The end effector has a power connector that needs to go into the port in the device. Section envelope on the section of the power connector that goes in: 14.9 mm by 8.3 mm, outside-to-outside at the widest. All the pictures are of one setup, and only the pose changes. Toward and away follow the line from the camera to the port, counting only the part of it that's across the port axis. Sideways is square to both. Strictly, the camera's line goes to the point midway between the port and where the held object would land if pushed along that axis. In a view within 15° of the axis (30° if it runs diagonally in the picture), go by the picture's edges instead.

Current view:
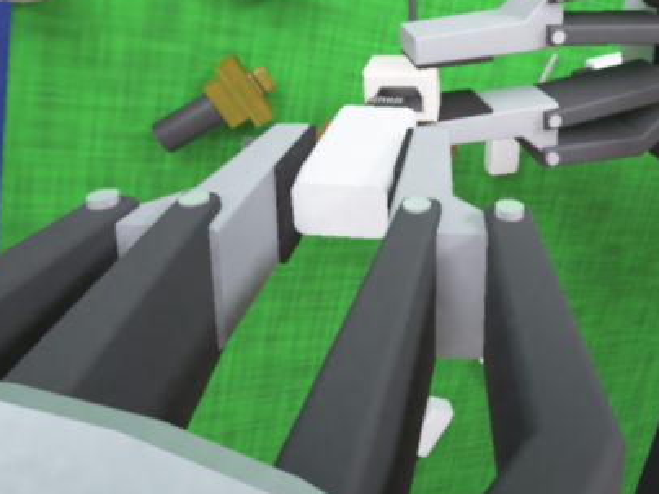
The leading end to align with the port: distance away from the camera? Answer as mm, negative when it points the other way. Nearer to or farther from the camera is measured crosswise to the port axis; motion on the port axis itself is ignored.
-2
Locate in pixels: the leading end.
(387, 109)

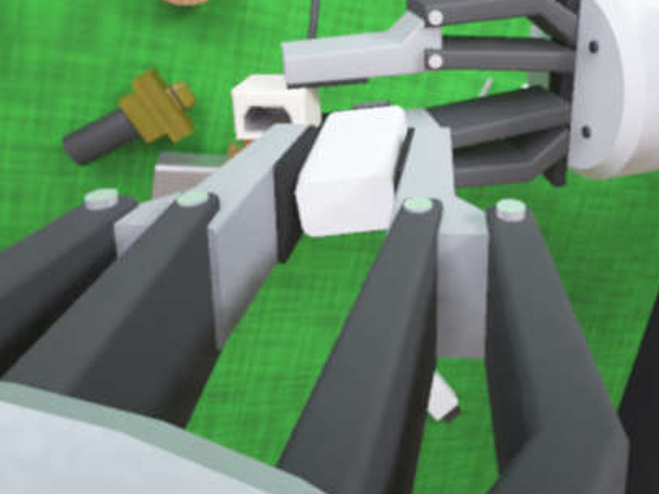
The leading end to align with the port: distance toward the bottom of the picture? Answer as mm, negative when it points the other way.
+3
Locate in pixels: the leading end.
(373, 114)

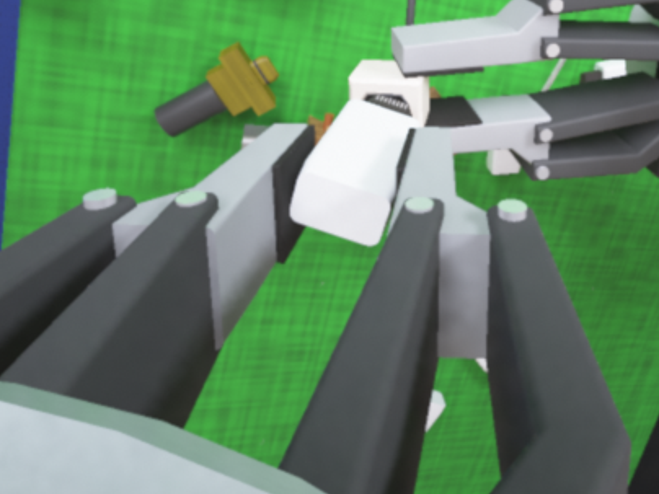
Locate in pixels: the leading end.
(389, 110)

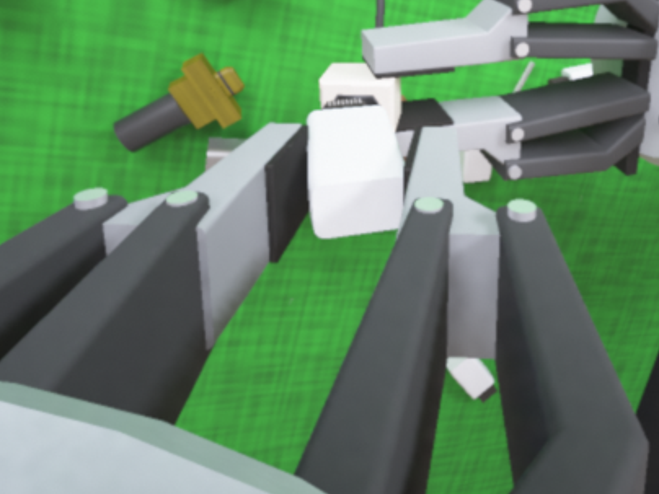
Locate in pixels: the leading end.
(345, 111)

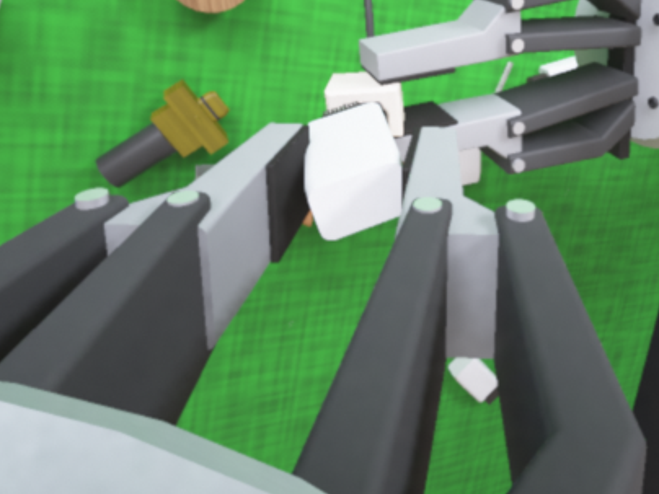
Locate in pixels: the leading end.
(344, 117)

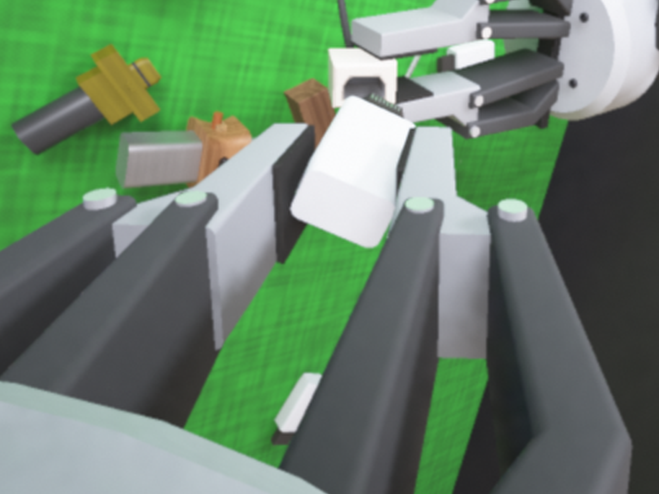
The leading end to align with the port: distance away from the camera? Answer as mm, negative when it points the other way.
+5
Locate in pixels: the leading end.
(381, 110)

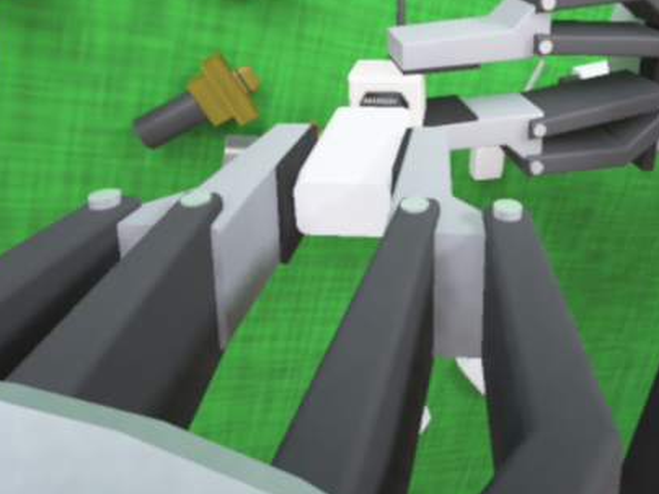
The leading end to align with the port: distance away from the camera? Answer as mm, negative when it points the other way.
0
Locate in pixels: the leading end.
(381, 110)

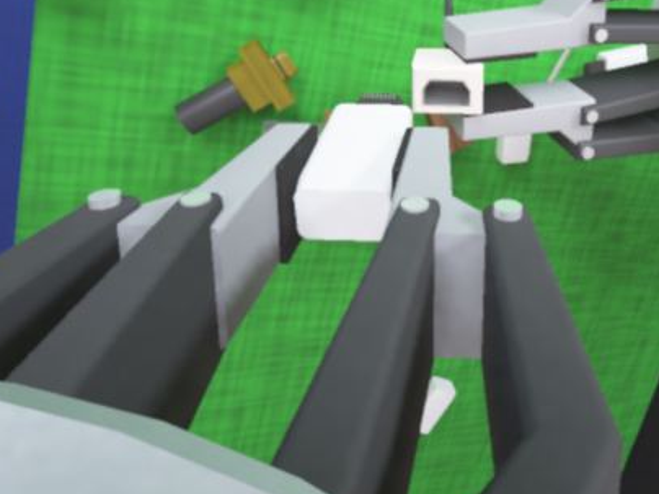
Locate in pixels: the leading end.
(380, 105)
